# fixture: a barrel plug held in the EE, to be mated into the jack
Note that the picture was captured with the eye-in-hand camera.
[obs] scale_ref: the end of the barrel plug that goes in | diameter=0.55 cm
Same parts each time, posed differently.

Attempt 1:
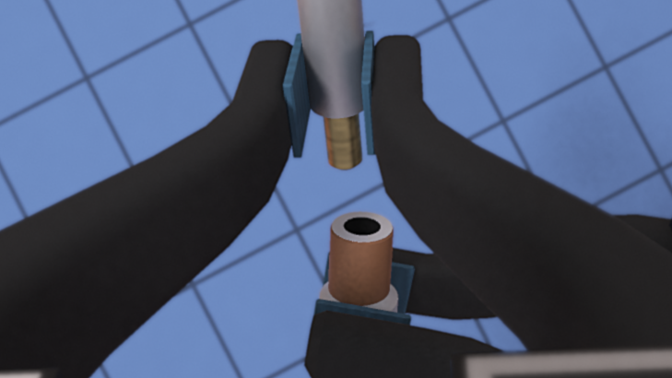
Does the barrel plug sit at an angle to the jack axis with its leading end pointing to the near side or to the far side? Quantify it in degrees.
9° to the far side
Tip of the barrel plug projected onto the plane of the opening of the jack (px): (343, 232)
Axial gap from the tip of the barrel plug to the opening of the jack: 12 mm

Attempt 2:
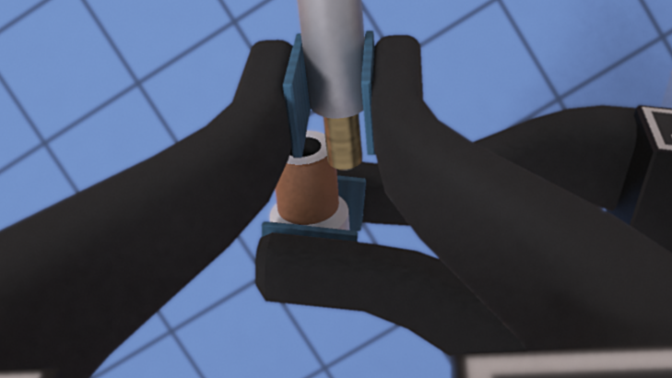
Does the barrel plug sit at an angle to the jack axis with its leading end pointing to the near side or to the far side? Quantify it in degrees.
0°
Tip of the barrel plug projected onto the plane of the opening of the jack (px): (346, 167)
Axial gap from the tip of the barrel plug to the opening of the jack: 1 mm

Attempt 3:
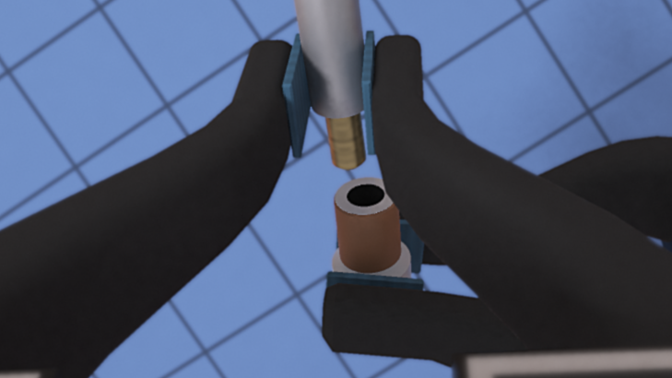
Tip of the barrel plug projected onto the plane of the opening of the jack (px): (353, 198)
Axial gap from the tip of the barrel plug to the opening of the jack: 7 mm

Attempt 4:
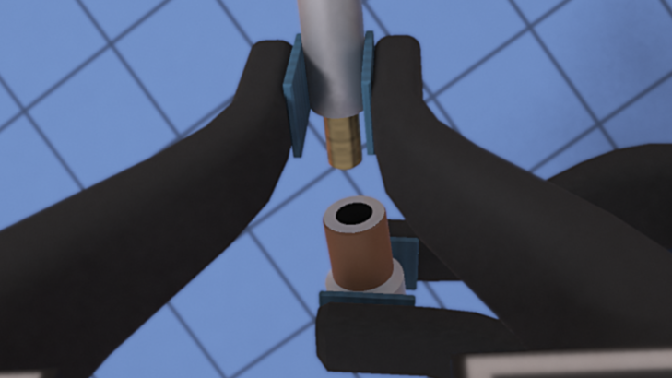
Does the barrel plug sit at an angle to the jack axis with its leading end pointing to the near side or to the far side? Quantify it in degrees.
2° to the far side
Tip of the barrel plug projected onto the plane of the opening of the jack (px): (353, 214)
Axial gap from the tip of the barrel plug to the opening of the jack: 10 mm
